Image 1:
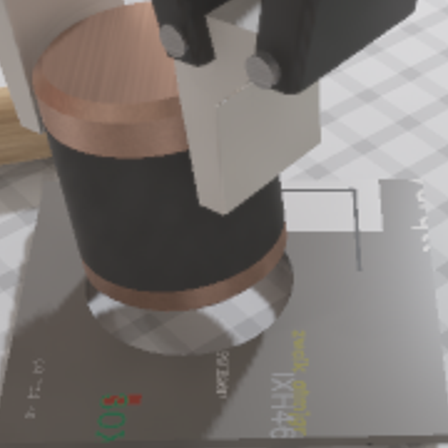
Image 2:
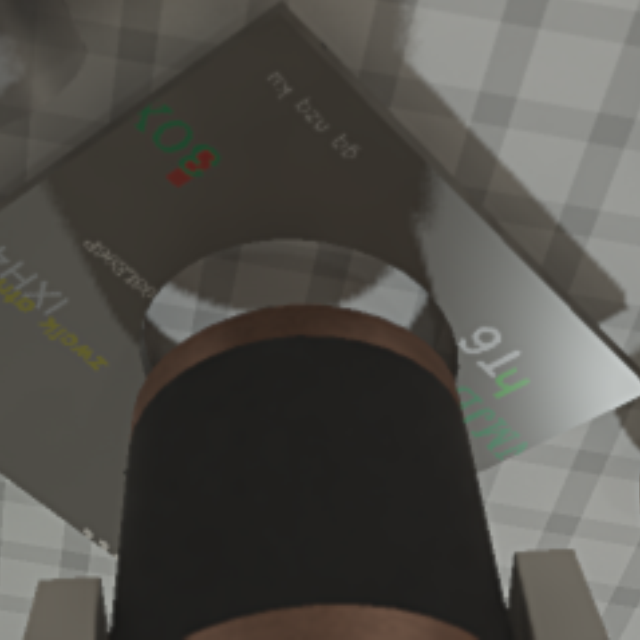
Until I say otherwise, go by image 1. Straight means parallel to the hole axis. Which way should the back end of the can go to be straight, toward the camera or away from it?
Toward the camera, by 5°.
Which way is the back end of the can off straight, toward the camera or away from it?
Away from the camera, by 5°.
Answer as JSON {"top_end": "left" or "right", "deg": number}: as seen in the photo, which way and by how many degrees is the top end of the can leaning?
{"top_end": "left", "deg": 4}
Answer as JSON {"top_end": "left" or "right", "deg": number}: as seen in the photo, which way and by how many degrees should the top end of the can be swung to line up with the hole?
{"top_end": "right", "deg": 4}
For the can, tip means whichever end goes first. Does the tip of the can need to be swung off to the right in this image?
No.
